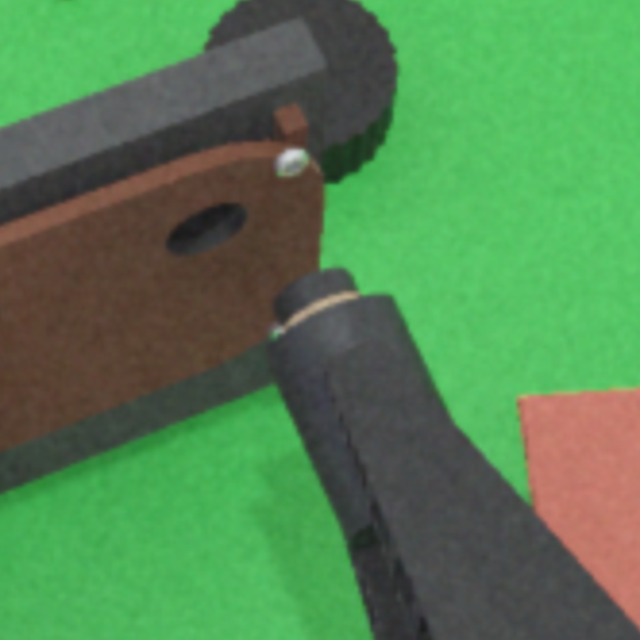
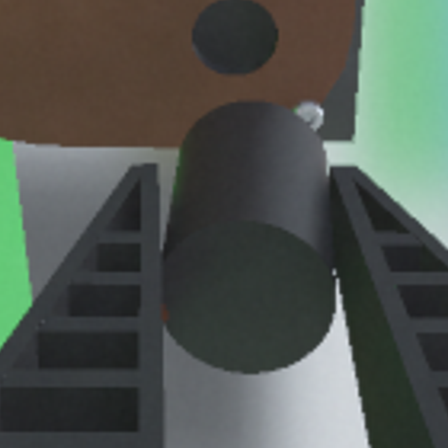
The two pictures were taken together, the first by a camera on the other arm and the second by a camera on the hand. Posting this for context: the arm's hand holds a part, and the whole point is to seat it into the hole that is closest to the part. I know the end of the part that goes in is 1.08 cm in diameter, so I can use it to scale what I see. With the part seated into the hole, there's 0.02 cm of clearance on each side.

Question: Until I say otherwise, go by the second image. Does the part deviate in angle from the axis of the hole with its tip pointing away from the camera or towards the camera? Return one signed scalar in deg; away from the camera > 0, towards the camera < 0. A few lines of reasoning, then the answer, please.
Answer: If it were straight, the part would be seen about 30° from end-on
It's seen about 29° from end-on
Its rear end leans 30 - 29 = 1° towards the camera, so its tip points away from the camera
Answer: 1

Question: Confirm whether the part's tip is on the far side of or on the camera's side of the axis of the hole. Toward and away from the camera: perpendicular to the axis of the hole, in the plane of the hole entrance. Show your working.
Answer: The second image: tip at (253, 143), hole at (234, 37)
The first image: tip at (310, 287), hole at (206, 229)
Let g be the gap along the axis, d the offset away from the second image's camera, and s the offset to the right in the second image
s ≈ 0.9 mm
In the second image it looks 13.1 mm out along the axis: 0.42 g + 0.91 d - 0.01 s = 13.1
In the first image it looks 12.0 mm out along the axis: 0.9 g + 0.03 d - 0.44 s = 12.0
Solving: g = 13.5 mm, d = 8.2 mm
Answer: Far side

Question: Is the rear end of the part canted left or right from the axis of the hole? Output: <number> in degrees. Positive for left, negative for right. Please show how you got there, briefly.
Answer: Tip at (253, 143)
30 mm back along its center line: (246, 290)
If it were straight, that would be at (271, 295)
The difference has a component of 24.7 px left
At about 10.15 px/mm, that's 24.7 / 10.15 = 2.4 mm
Its rear end leans asin(2.4 / 30) = 5° that way, so its tip points right
Answer: 5

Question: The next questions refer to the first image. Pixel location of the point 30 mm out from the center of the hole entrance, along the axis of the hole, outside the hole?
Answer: (306, 431)

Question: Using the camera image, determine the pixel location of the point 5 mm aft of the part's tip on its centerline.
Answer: (326, 323)

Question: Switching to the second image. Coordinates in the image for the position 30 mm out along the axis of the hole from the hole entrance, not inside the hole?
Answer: (246, 154)

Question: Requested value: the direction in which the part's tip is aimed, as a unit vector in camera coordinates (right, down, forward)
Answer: [0.10, -0.32, 0.94]

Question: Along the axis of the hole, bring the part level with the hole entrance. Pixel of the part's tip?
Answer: (248, 92)

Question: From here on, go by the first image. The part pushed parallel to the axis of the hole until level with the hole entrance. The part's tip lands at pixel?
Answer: (265, 199)

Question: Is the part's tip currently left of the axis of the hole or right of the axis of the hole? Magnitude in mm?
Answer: 8.2 mm right

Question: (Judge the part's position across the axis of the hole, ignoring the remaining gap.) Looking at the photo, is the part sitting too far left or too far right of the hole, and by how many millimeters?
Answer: Too far right, 8.2 mm
